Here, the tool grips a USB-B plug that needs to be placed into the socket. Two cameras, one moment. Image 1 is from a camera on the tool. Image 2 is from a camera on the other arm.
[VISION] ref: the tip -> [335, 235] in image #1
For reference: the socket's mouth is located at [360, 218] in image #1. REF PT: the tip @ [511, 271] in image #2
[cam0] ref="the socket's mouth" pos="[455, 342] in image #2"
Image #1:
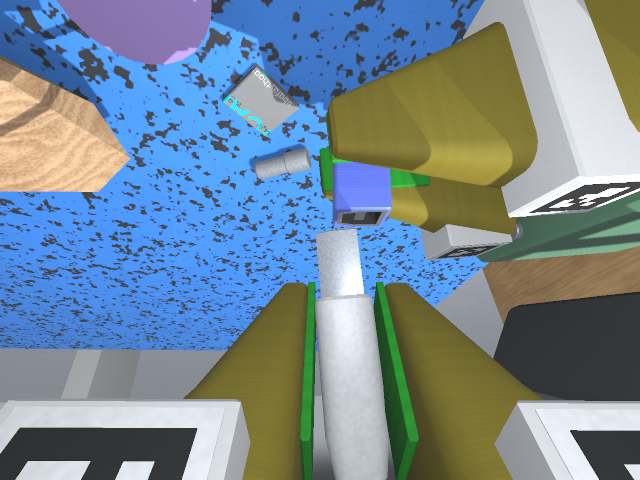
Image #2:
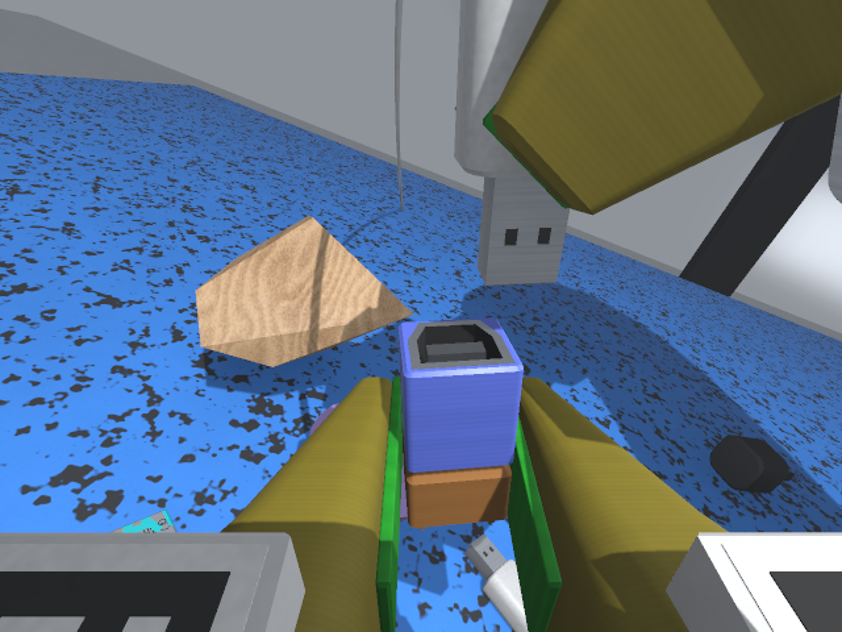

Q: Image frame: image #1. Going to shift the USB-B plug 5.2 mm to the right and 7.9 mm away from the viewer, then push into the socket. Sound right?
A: Not yet. Tilt the USB-B plug's tail end 5° to the left, pivoting on its tip. Then make that move, and slide it straight in.
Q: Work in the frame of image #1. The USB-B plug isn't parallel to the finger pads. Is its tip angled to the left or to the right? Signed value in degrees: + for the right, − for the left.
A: -5
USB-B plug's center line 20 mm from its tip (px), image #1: [346, 345]
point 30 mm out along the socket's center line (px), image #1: [364, 366]
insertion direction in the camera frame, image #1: [0.00, -0.97, 0.25]
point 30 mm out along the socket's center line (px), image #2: [465, 14]
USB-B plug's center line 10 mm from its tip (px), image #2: [522, 185]
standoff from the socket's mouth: 5.8 mm
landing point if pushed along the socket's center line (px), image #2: [508, 315]
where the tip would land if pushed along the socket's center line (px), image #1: [334, 206]
